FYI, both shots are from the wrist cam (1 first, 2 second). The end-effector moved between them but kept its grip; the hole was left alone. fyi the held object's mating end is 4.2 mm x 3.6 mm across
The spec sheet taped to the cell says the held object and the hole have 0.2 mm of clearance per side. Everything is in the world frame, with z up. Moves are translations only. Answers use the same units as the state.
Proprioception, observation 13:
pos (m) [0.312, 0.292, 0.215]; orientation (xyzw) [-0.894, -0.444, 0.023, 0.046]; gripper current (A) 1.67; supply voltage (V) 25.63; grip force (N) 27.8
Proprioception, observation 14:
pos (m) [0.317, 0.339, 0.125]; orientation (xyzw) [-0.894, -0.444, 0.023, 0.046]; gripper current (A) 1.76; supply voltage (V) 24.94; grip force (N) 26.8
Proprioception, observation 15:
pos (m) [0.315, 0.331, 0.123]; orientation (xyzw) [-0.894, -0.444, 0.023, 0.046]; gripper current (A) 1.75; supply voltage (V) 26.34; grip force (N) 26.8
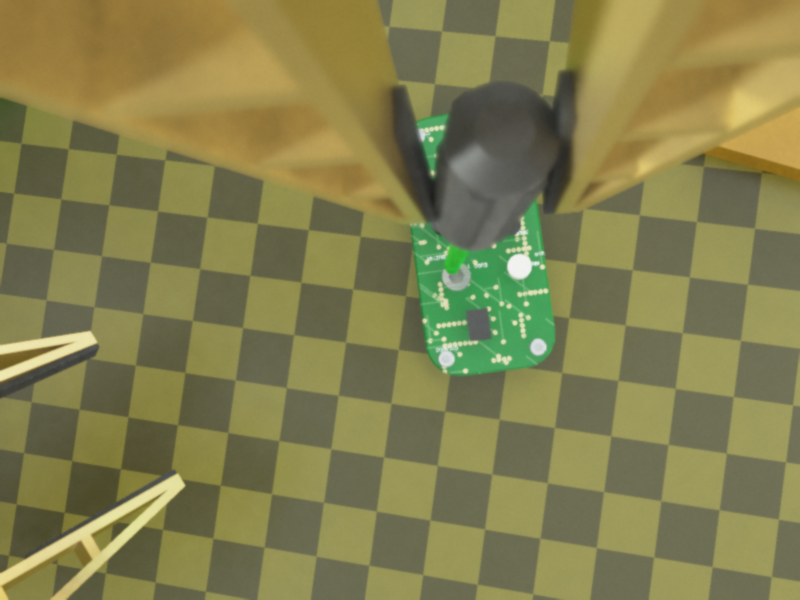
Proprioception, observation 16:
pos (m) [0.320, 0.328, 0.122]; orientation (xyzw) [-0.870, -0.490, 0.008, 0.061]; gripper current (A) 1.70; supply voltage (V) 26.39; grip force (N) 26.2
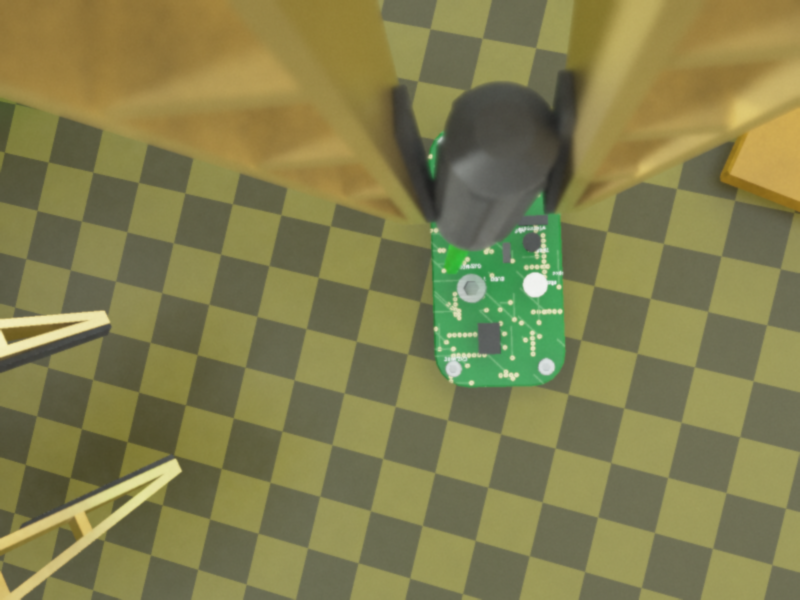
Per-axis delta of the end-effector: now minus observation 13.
[0.008, 0.036, -0.093]

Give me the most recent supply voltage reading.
26.39 V

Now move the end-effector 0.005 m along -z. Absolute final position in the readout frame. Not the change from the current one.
[0.320, 0.328, 0.117]
